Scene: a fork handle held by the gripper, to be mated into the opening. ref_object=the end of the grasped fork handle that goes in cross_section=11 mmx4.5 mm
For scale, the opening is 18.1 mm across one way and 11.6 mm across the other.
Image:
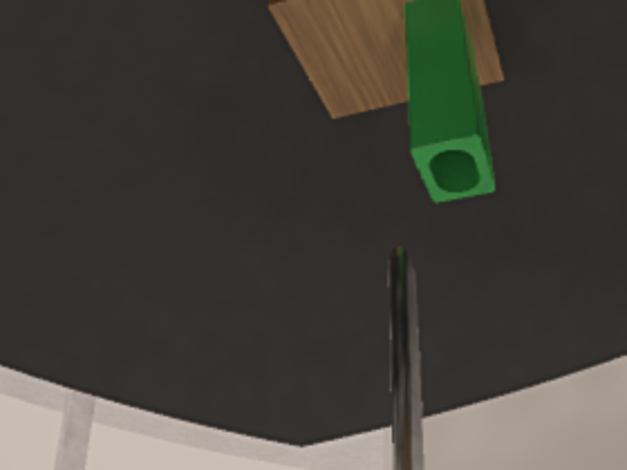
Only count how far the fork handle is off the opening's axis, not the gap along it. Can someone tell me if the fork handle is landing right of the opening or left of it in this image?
It's landing left of it.
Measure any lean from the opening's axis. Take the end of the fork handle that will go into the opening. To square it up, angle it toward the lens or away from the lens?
Toward the lens
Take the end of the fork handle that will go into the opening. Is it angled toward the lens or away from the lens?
Away from the lens
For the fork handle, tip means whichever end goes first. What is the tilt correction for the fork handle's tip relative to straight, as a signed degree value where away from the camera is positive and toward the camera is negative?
-3°
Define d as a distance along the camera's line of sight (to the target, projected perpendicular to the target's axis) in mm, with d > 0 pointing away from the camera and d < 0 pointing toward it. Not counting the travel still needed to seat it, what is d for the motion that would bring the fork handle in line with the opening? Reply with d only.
-7
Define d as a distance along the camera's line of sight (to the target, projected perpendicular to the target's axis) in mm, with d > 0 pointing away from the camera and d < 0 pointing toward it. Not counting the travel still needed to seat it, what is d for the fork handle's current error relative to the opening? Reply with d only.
7
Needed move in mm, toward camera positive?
7 mm
